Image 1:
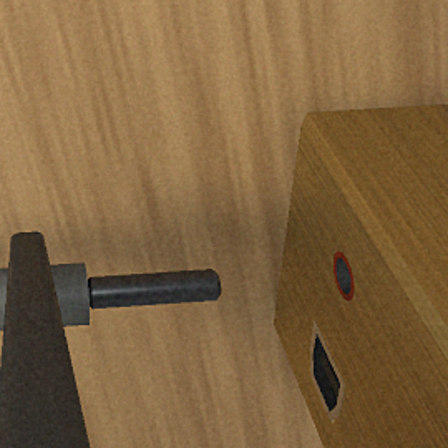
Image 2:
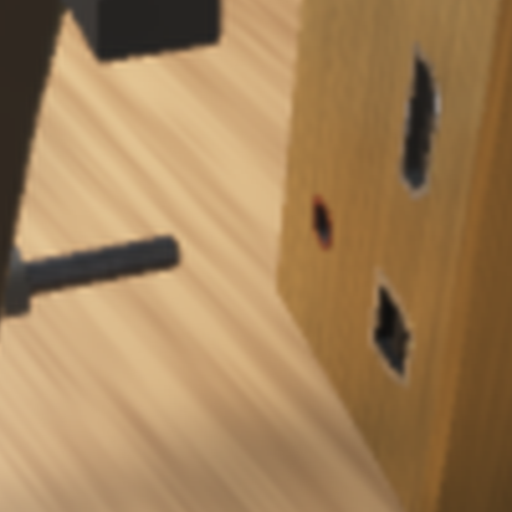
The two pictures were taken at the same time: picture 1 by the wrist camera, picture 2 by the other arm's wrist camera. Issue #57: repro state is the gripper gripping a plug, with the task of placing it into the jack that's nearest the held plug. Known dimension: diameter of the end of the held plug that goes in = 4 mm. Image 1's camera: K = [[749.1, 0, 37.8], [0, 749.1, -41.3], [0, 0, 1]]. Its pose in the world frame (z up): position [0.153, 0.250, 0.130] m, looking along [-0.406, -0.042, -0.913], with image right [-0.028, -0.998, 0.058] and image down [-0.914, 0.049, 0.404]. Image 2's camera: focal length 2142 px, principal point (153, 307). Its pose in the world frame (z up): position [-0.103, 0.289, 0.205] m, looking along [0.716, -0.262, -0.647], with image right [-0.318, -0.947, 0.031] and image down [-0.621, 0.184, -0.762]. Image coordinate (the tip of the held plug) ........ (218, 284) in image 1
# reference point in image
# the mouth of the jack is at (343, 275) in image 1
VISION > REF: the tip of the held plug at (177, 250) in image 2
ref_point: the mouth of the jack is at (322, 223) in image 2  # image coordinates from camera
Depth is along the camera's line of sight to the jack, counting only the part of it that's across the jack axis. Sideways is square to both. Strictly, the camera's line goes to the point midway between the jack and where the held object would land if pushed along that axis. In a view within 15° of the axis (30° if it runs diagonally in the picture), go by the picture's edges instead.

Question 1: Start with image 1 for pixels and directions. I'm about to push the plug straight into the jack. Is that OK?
Yes. It's lined up and straight, so slide it straight in.
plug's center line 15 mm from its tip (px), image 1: (108, 291)
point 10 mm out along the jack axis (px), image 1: (271, 280)
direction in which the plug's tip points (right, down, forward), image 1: [1.00, -0.05, 0.04]
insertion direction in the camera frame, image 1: [1.00, -0.05, 0.04]
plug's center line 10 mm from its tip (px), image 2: (91, 266)
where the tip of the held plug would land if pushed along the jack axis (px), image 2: (322, 223)
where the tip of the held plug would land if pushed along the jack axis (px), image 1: (343, 275)
